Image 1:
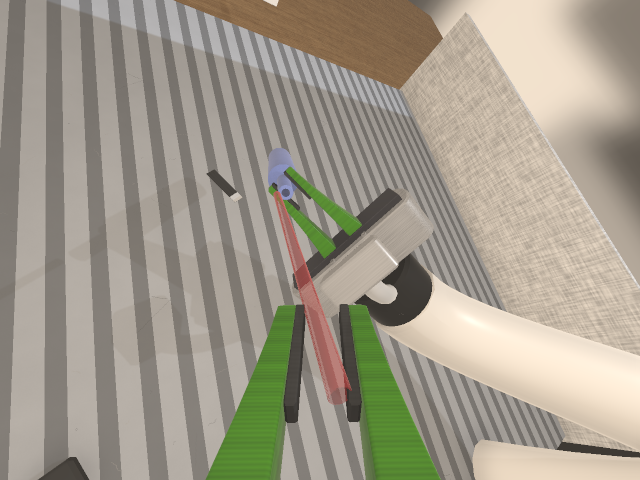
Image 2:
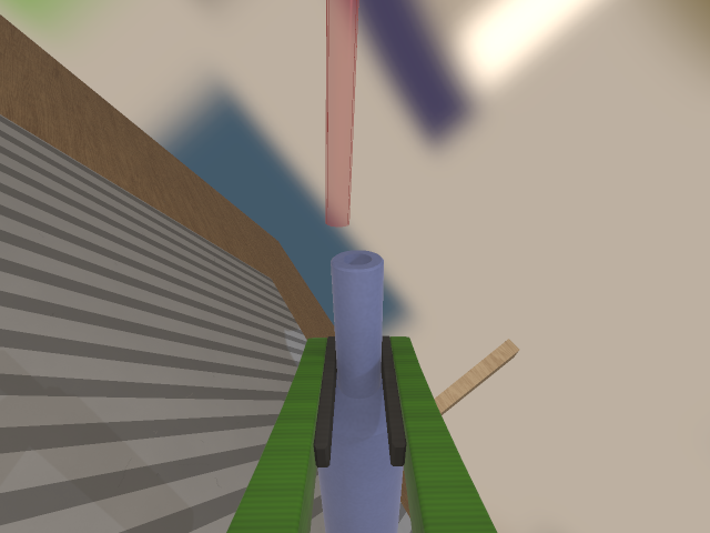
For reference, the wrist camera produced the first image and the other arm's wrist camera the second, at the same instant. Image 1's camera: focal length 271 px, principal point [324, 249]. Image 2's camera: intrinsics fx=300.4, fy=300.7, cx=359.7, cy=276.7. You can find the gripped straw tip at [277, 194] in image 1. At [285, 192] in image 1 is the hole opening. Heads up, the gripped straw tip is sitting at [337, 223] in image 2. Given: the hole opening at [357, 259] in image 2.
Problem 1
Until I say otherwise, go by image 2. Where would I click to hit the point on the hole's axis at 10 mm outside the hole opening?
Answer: [356, 205]
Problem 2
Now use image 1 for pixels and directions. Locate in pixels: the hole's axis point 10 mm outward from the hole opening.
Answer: [286, 197]
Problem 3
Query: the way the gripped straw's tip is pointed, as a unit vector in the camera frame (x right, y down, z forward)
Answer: [-0.23, -0.43, 0.87]
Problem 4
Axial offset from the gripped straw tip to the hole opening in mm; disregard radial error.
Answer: 5.7 mm
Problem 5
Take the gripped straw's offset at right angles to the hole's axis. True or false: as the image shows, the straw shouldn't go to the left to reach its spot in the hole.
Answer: True
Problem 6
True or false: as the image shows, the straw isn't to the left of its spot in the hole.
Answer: False
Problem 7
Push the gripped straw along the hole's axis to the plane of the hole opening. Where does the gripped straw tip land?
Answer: [276, 192]
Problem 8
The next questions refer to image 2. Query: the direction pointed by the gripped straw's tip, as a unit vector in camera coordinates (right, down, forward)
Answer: [-0.06, 0.89, 0.46]
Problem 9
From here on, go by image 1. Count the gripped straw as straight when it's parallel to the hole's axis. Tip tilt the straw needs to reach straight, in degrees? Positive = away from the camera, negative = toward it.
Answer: -1.8°
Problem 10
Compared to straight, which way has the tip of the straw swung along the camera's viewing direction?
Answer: Away from the camera
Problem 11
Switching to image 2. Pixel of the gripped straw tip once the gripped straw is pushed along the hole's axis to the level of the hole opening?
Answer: [338, 250]
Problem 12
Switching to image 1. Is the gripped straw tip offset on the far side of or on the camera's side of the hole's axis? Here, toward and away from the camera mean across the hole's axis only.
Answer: camera's side
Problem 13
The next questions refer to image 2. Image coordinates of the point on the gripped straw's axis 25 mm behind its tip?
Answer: [341, 65]
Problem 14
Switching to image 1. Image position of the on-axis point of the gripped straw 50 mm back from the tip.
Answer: [285, 221]
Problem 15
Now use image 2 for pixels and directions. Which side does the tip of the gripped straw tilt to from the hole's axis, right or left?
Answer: left
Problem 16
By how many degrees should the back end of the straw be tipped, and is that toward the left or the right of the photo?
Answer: 3.8°, toward the left.
